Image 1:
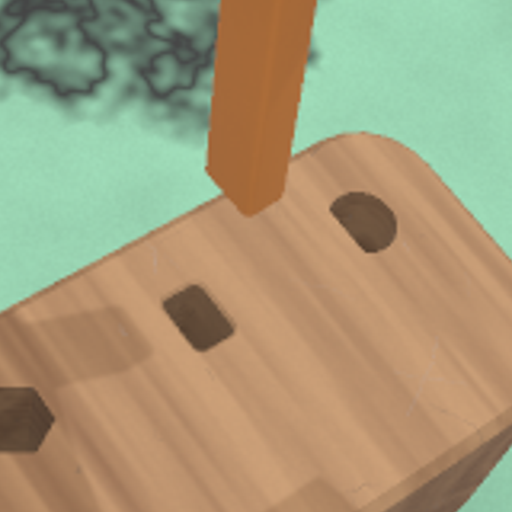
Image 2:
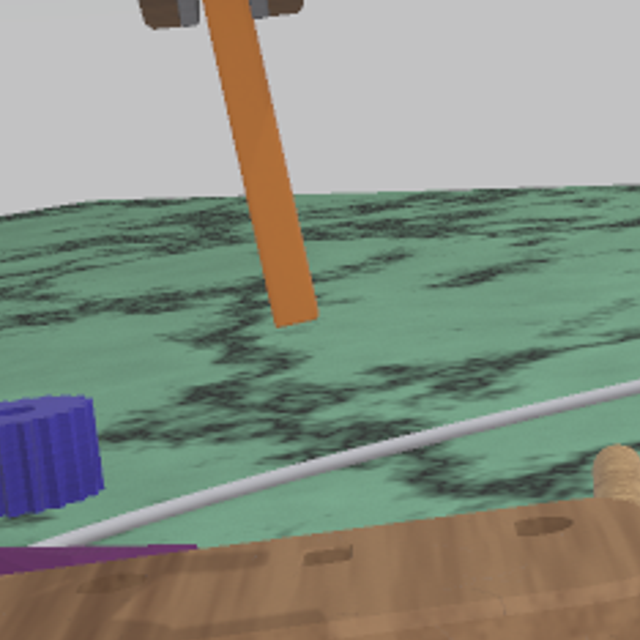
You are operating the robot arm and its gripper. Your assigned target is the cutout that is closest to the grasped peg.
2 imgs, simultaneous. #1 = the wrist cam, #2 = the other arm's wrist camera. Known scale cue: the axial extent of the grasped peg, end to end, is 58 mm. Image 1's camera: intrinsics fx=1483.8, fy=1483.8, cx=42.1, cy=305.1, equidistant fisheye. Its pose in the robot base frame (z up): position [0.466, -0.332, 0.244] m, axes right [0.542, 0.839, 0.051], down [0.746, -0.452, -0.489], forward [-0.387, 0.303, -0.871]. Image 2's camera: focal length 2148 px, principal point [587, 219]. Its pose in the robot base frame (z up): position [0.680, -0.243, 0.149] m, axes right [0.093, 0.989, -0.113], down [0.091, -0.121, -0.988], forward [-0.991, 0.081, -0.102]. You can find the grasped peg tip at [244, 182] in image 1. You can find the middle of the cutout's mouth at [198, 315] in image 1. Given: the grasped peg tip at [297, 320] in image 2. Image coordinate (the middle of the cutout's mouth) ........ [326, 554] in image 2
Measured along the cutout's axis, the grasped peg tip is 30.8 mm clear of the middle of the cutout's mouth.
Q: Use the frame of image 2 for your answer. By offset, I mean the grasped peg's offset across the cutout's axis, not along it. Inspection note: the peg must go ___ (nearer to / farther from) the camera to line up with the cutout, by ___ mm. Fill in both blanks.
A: Farther from, 0.8 mm
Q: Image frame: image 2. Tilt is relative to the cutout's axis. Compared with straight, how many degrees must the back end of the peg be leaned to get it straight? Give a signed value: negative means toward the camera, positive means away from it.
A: -2.1°
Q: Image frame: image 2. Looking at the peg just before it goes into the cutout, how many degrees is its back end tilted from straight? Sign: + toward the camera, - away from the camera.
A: -2.1°
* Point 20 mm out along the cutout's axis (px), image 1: [223, 231]
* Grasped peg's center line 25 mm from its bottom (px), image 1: [262, 40]
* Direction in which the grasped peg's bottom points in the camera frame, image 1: [0.04, 0.47, 0.88]
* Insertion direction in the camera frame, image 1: [-0.05, 0.49, 0.87]
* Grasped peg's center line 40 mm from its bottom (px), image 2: [229, 12]
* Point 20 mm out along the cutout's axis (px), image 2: [306, 403]
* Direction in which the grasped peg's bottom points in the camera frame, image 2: [0.21, 0.98, 0.08]
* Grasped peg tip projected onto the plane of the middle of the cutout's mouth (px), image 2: [327, 555]
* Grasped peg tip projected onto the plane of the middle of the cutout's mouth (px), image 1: [203, 319]
